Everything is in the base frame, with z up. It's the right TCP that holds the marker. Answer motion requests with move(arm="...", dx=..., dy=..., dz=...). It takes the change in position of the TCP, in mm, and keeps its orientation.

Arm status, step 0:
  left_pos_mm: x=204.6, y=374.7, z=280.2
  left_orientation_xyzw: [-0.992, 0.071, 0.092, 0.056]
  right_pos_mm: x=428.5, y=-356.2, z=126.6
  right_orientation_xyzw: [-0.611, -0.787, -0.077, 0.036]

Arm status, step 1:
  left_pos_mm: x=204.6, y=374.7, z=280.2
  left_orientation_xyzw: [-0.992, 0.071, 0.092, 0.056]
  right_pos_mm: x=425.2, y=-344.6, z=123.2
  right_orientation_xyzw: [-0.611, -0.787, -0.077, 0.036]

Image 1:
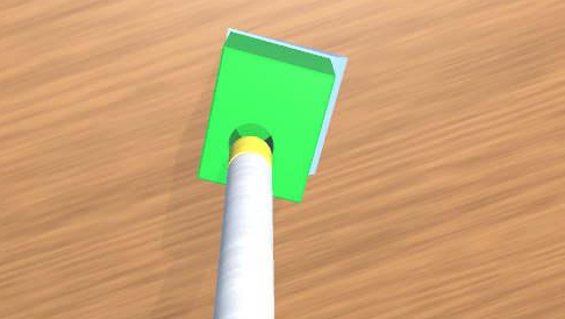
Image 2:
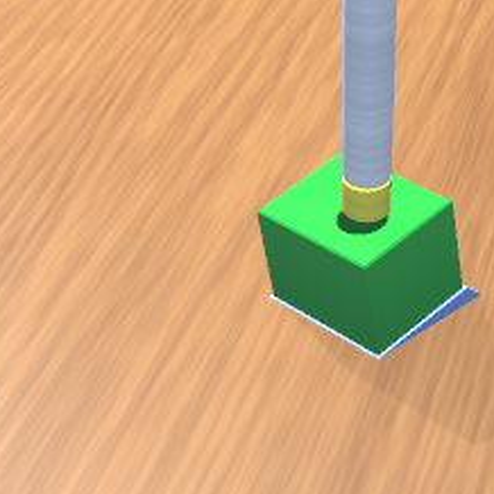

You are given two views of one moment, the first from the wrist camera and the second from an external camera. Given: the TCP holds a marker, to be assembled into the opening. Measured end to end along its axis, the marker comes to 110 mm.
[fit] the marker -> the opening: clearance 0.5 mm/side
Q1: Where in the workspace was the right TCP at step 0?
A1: x=428.5, y=-356.2, z=126.6

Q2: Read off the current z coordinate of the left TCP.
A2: 280.2

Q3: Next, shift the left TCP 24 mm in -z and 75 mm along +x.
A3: move(arm="left", dx=75.0, dy=0.0, dz=-24.0)
